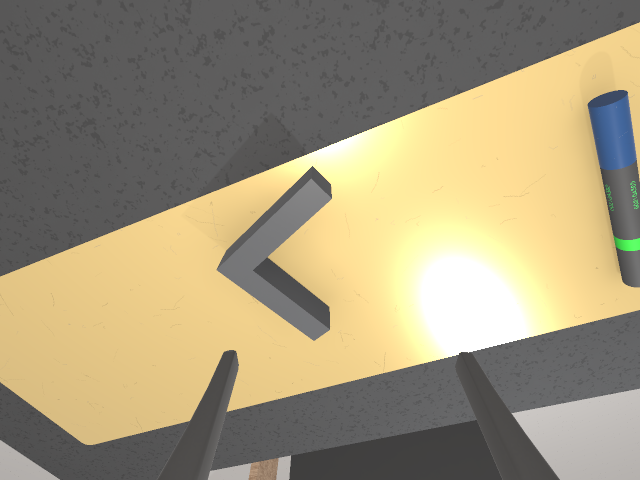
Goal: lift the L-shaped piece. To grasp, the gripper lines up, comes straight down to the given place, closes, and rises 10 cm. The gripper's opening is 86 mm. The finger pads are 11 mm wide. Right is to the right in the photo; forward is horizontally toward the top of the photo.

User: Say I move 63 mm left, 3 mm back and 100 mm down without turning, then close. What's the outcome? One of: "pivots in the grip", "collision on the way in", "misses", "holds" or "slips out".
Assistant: holds

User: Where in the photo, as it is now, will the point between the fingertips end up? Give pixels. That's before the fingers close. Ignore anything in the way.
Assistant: (243, 240)

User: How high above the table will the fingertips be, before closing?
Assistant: 9 mm
